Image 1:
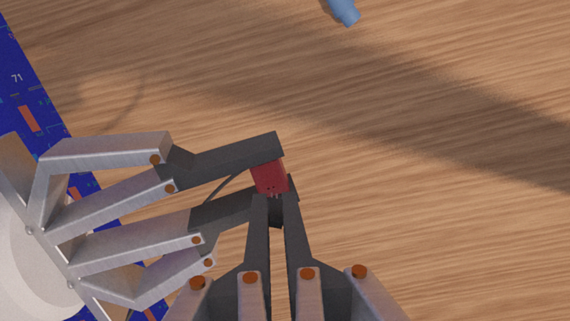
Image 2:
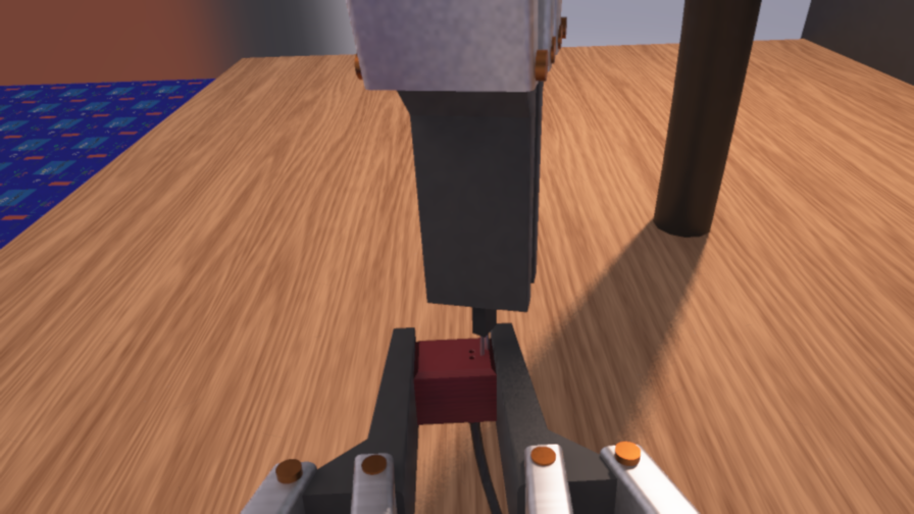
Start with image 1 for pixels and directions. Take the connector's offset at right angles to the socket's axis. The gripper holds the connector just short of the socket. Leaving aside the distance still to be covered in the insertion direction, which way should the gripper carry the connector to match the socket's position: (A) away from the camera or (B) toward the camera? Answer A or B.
B
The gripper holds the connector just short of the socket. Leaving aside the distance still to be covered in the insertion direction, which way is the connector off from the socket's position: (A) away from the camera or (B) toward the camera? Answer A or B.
A
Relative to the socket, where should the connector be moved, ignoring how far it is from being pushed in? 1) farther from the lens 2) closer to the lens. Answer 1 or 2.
2
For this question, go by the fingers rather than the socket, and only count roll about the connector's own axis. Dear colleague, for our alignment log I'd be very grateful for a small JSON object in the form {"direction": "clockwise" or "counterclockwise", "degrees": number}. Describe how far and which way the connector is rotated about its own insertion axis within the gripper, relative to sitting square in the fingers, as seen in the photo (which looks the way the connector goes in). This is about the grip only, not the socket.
{"direction": "clockwise", "degrees": 17}
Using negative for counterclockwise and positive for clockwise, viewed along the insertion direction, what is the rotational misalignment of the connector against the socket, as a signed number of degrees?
+32°
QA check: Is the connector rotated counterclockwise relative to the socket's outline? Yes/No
No
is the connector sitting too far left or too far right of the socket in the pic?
too far right
